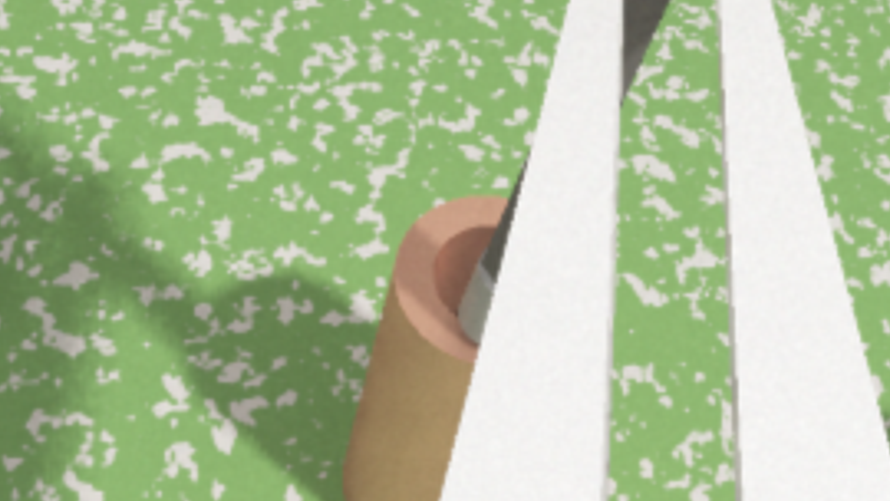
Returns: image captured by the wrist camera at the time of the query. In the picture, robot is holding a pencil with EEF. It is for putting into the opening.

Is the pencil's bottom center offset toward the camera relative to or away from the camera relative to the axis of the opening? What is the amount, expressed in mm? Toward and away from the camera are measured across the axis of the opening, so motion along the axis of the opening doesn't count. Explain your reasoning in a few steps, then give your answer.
Bottom at [488, 322], opening at [493, 276]
Gap along the axis ≈ 0.4 mm
Pushed straight in, it lands at [488, 324]
Its miss has a component of 47.0 px toward the camera
Scale that way ≈ 6.97 px/mm
Offset = 47.0 / 6.97 = 6.7 mm
=> toward, 6.7 mm
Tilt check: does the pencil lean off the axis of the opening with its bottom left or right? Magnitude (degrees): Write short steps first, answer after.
Bottom at [488, 322]
50 mm back along its center line: [617, 34]
If it were straight, that would be at [580, 22]
The difference has a component of 39.0 px right
At about 9.44 px/mm, that's 39.0 / 9.44 = 4.1 mm
Its rear end leans asin(4.1 / 50) = 5° that way, so its bottom points left
=> left, 5 deg
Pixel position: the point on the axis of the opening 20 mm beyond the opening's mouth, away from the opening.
[526, 167]
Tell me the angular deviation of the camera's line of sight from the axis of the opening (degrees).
39 deg
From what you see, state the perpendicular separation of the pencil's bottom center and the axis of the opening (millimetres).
6.8 mm
